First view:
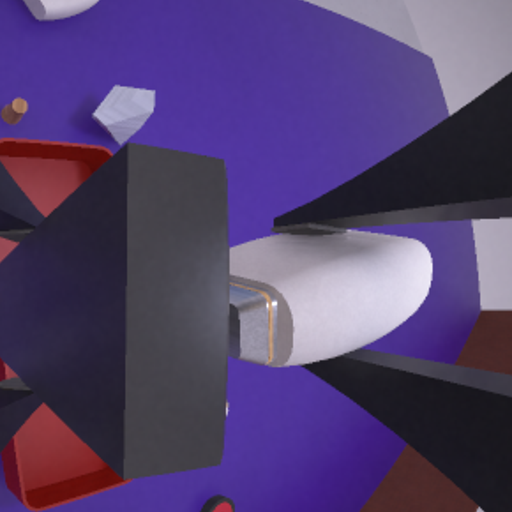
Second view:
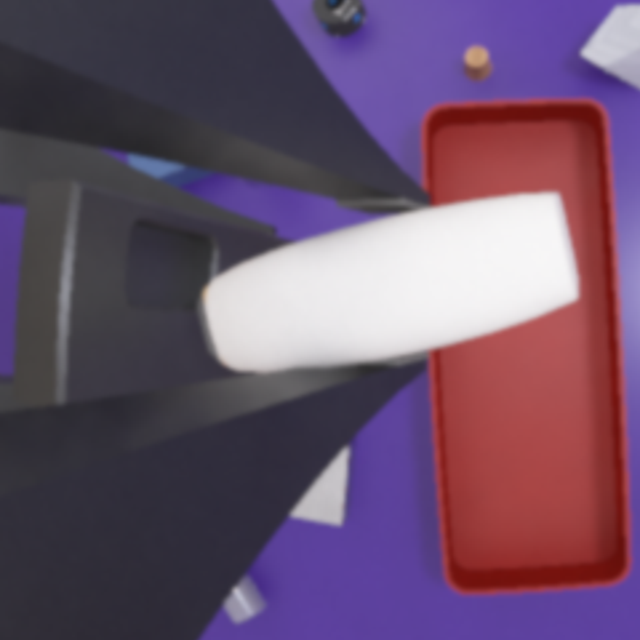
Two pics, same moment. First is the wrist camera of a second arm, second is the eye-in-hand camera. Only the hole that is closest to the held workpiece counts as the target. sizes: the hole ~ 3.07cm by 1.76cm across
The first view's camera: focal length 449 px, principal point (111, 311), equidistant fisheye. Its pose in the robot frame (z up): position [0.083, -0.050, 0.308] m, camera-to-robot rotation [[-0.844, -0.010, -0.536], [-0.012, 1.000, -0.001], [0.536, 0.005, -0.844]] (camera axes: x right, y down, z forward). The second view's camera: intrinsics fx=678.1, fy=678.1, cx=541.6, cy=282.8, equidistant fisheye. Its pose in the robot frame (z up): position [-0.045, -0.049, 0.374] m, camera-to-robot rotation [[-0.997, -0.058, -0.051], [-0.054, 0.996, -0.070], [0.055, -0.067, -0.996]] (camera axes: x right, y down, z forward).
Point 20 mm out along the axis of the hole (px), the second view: (245, 271)
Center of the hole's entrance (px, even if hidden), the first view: (139, 271)
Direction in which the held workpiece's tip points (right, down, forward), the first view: [-0.89, 0.25, -0.38]
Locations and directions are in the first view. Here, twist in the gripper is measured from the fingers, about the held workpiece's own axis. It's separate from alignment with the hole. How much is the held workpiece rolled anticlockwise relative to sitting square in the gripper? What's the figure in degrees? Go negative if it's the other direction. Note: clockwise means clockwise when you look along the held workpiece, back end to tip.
+9
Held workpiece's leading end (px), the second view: (228, 318)
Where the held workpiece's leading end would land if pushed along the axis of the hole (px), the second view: (172, 313)
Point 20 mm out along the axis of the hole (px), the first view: (221, 276)
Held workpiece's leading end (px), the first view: (207, 321)
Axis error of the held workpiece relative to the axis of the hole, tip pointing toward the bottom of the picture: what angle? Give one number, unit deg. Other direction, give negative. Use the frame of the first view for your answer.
+15
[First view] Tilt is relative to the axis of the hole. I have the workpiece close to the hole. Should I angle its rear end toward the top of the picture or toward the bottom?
Bottom
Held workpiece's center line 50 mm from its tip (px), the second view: (451, 267)
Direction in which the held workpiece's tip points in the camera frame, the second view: [-0.97, 0.21, 0.09]
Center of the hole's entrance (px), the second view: (175, 268)
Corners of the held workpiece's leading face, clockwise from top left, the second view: (195, 300), (245, 283), (258, 334), (211, 358)
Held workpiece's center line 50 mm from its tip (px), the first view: (342, 275)
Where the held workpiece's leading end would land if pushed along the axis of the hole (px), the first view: (138, 321)
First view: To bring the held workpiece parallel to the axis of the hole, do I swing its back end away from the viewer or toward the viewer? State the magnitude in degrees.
Toward, 4 deg
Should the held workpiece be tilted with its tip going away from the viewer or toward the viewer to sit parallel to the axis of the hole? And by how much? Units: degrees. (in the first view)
Away, 4 deg
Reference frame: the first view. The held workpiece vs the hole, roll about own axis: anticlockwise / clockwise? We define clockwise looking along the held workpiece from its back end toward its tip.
Anticlockwise
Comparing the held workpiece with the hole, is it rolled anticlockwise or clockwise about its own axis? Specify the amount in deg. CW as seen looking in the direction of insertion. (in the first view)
Anticlockwise, 13 deg
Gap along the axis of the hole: 16.4 mm
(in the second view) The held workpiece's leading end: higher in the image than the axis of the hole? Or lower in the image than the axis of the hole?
Lower
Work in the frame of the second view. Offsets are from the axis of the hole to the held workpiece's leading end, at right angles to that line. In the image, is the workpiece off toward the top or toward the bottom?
Bottom
